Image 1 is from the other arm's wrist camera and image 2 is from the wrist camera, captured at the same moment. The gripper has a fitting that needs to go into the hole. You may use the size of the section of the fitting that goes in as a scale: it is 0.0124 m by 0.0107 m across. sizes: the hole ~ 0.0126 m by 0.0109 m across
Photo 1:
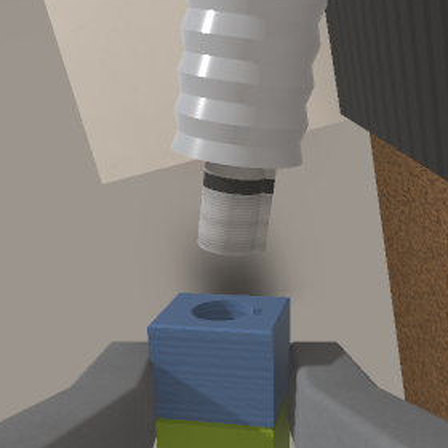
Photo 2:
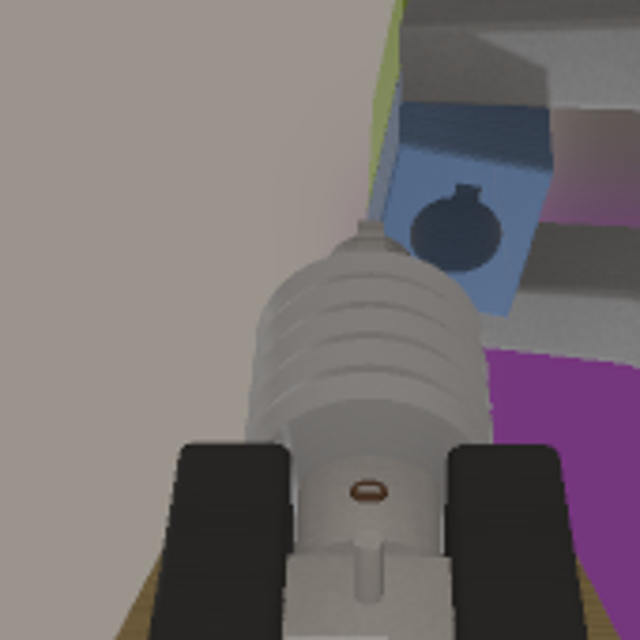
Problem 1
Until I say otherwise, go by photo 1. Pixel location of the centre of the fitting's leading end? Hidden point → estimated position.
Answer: (226, 247)
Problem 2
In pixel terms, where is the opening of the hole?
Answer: (221, 310)
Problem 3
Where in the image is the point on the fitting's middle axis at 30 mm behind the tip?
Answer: (246, 70)
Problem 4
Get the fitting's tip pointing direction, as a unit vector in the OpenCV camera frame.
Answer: [-0.11, 0.89, 0.45]
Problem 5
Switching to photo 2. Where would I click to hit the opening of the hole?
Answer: (455, 235)
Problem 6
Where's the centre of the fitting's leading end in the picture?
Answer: (370, 273)
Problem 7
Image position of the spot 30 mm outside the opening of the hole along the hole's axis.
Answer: (457, 399)
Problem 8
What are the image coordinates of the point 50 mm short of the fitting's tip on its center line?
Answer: (368, 531)
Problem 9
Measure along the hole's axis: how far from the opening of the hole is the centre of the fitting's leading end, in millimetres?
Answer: 8.7 mm
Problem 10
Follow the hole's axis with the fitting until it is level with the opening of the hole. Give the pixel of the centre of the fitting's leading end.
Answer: (372, 229)
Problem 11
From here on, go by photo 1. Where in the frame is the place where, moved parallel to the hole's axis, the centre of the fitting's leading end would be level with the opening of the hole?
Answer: (227, 292)
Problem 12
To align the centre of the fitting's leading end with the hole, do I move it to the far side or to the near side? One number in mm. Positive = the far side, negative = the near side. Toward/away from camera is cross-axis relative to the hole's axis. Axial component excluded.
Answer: -9.8
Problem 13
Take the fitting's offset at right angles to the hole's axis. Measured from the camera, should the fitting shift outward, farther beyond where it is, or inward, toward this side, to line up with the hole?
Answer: Inward
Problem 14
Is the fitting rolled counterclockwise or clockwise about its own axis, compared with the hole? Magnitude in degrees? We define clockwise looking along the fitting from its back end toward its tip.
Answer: counterclockwise, 11 degrees
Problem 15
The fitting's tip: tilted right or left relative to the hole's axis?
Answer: left
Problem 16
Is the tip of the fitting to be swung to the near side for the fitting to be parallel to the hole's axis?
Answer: yes
